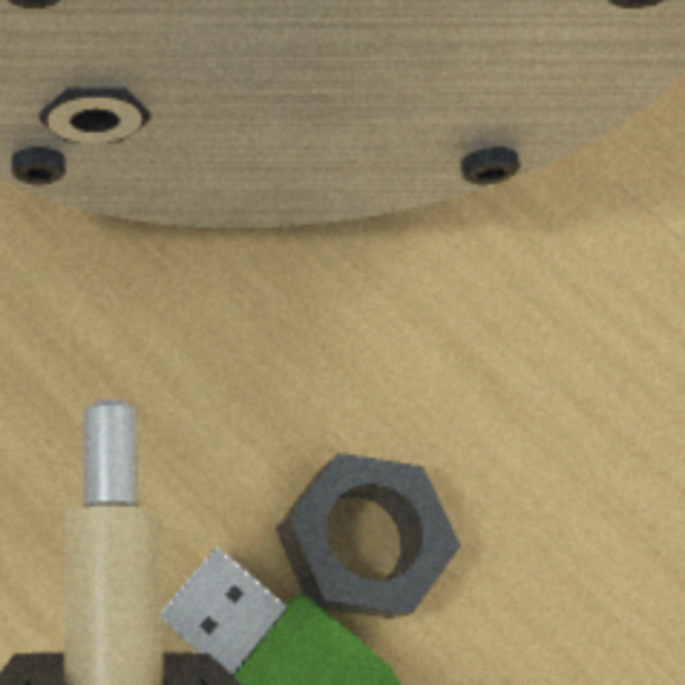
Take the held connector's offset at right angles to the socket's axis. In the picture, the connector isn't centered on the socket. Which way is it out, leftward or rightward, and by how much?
Rightward, 1 mm
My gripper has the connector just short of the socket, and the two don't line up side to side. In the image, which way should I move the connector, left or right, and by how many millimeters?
Left, 1 mm
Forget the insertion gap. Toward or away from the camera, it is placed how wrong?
Too much toward the camera
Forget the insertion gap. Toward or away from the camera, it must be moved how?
Away from the camera
